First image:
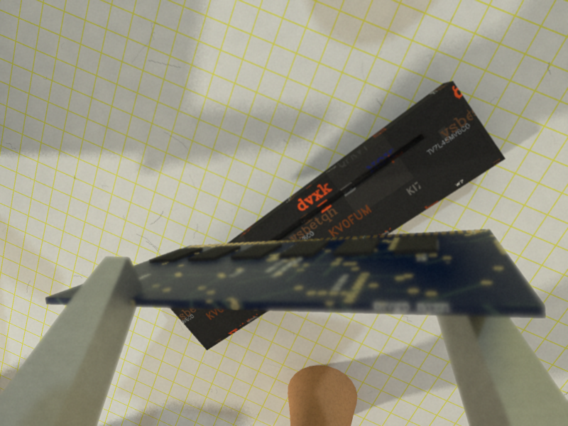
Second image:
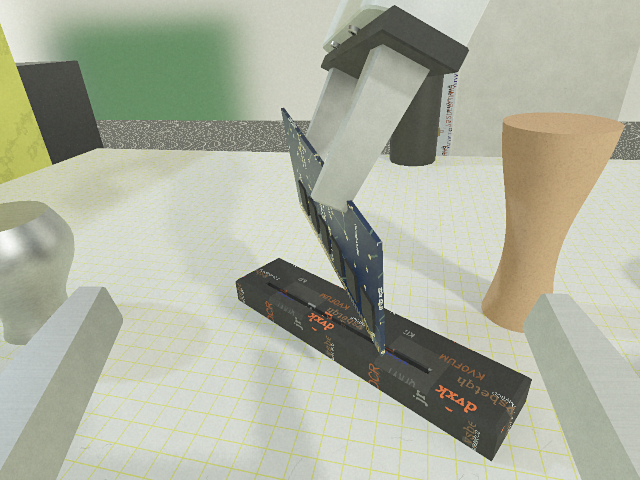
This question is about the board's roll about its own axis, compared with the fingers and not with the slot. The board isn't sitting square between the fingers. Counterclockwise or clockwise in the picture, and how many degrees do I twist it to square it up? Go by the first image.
Clockwise, 9°
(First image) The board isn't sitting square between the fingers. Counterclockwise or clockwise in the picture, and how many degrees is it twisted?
Counterclockwise, 9°
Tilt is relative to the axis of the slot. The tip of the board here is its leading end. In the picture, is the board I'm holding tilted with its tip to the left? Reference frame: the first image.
No
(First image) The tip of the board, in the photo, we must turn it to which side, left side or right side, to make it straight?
left
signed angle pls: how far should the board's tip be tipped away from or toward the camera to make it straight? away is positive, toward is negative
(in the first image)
-4°
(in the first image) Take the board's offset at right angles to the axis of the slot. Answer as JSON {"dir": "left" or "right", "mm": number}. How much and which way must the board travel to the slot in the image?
{"dir": "left", "mm": 3.2}
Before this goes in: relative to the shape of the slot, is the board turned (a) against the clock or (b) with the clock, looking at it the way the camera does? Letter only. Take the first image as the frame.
b
